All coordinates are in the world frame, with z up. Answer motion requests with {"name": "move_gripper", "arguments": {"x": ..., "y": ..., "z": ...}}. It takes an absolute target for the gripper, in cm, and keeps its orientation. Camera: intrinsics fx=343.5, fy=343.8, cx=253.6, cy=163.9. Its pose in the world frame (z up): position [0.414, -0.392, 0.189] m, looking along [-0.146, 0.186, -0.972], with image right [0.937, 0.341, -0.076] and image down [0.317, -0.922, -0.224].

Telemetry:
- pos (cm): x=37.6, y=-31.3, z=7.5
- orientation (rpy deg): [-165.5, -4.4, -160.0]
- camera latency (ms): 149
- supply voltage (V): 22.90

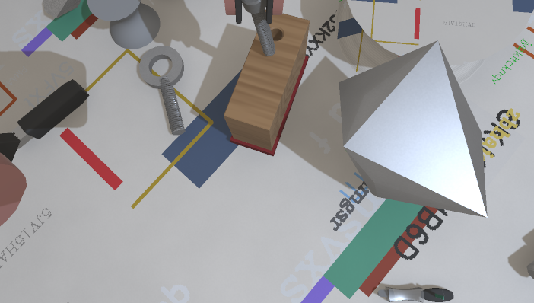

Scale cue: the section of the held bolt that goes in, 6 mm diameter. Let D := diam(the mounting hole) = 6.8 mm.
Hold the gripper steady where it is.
{"name": "move_gripper", "arguments": {"x": 37.6, "y": -31.3, "z": 7.5}}
